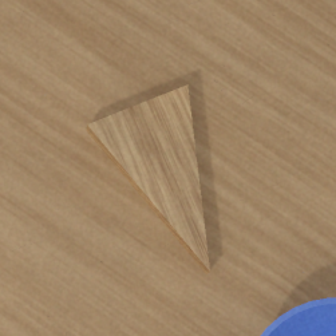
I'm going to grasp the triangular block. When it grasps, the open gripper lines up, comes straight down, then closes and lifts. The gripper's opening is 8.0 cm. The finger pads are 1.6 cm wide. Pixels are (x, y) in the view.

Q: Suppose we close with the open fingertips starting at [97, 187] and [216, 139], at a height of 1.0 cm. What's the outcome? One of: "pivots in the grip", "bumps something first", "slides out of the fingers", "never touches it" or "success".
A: success
